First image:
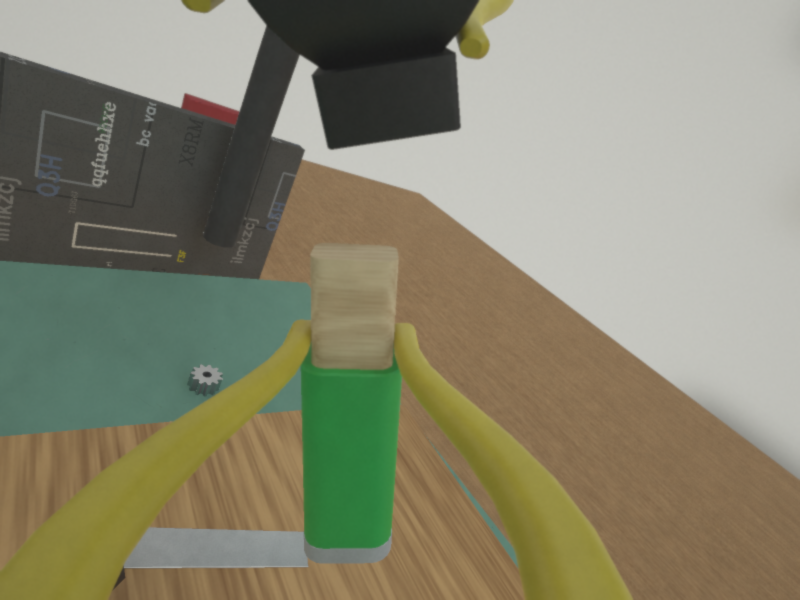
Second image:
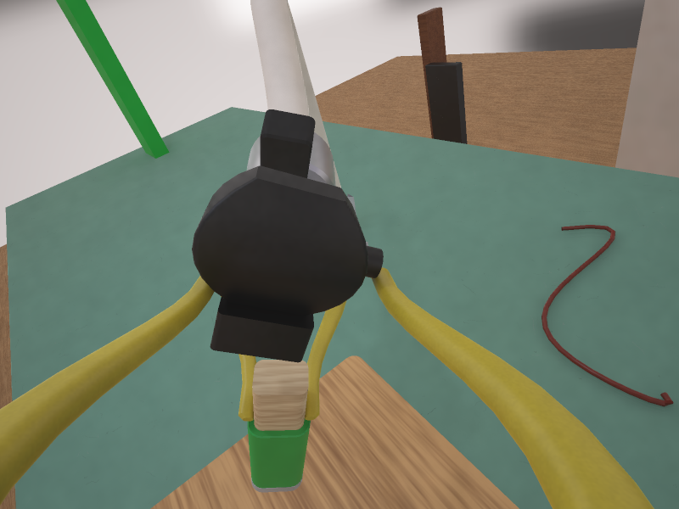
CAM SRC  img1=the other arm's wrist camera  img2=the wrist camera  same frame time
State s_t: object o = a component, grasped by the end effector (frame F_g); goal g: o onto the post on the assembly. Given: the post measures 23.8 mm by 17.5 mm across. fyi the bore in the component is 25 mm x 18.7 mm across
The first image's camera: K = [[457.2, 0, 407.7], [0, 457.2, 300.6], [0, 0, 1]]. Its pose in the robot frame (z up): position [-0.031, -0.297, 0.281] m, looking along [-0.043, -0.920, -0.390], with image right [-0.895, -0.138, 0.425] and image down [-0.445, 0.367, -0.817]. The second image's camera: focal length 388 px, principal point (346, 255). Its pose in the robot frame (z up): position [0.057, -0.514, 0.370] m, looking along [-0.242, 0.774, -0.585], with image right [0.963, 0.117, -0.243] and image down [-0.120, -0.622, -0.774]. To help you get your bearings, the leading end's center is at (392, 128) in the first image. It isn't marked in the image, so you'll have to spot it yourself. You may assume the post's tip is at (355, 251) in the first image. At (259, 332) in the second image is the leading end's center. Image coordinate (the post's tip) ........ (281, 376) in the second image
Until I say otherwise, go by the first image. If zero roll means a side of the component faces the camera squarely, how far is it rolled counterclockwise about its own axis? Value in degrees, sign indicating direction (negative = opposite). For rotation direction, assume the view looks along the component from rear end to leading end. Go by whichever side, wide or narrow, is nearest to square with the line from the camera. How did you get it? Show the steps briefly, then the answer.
Across its leading end, its midline runs from (330, 137) to (453, 118)
Square to the camera, that would run from (330, 137) to (454, 118)
So it's rolled about 1° counterclockwise
Answer: 1
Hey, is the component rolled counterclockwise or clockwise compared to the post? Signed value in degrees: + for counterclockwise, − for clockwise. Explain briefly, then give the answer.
Across its leading end, its midline runs from (330, 137) to (453, 118)
Matched to the post, that would run from (330, 137) to (453, 118)
So it's rolled about 0°
Answer: 0
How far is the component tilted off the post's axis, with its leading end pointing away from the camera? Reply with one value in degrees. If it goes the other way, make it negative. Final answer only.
12
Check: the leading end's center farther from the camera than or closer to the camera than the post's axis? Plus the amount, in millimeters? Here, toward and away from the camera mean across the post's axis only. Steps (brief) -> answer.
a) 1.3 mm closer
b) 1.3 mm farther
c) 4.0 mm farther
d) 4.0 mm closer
The first image: leading end at (392, 128), post at (355, 251)
The second image: leading end at (259, 332), post at (281, 376)
Let g be the gap along the axis, d the offset away from the first image's camera, and s the offset to the right in the first image
s ≈ 8.7 mm
In the first image it looks 32.2 mm out along the axis: 0.97 g + 0.26 d - 0.01 s = 32.2
In the second image it looks 16.1 mm out along the axis: 0.52 g - 0.86 d + 0.01 s = 16.1
Solving: g = 32.9 mm, d = 1.3 mm
Answer: b
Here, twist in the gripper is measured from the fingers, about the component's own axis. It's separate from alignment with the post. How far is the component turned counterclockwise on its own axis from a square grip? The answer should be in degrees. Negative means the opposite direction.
2
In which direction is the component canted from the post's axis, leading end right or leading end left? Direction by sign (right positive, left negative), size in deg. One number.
12
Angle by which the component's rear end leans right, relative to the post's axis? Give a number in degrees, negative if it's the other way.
-12
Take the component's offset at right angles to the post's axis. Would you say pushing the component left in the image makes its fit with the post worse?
No
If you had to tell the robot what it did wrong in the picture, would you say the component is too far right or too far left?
I'd say it's too far right.
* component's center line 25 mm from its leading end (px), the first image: (376, 15)
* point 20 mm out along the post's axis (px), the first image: (357, 178)
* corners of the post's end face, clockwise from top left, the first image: (316, 242), (396, 246), (399, 262), (308, 258)
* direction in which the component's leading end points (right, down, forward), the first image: [0.13, 0.83, 0.55]
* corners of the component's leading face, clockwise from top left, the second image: (220, 303), (300, 317), (302, 363), (209, 350)
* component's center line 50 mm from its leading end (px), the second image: (292, 214)
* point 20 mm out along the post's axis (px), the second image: (282, 350)
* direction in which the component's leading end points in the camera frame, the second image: [-0.31, 0.84, 0.44]
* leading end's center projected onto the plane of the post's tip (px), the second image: (260, 379)
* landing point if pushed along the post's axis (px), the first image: (386, 251)
